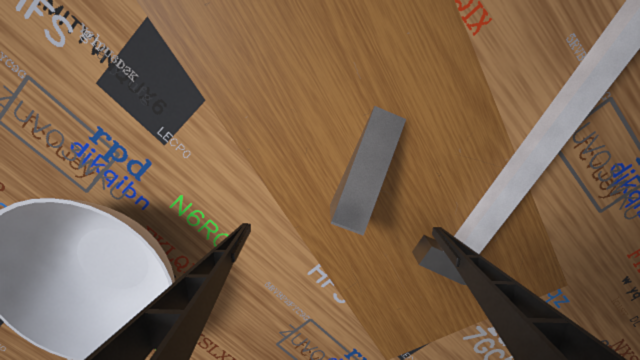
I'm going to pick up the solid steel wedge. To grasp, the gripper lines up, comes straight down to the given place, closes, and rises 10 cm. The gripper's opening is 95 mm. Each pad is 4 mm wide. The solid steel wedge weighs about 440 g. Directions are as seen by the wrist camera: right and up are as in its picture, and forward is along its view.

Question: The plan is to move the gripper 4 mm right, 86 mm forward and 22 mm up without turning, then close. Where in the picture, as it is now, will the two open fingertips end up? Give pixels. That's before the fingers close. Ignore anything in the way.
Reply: [281, 183] and [395, 185]

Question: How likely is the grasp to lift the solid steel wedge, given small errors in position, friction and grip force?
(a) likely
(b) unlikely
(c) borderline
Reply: c
